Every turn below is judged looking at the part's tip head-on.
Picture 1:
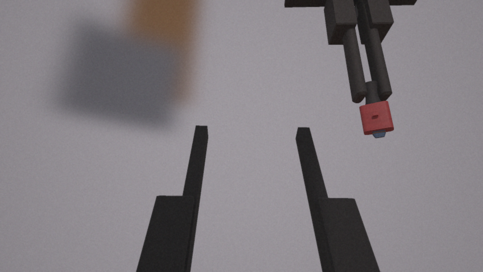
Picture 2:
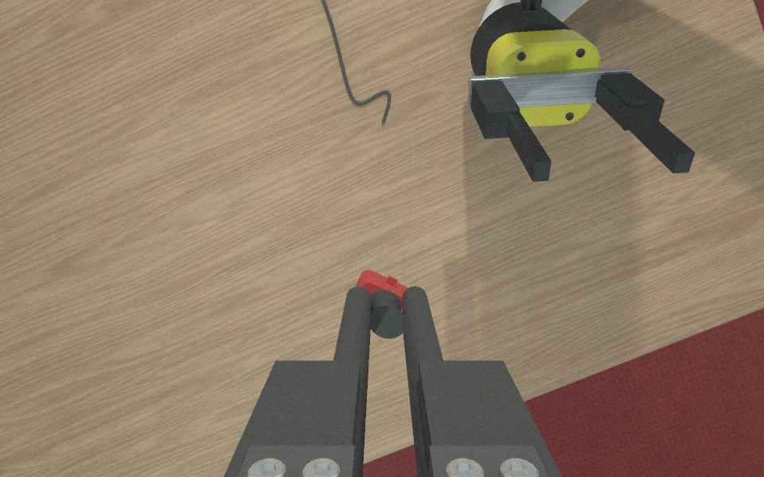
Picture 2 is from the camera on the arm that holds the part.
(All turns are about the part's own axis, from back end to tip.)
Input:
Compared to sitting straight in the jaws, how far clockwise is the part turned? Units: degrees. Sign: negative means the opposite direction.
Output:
-26
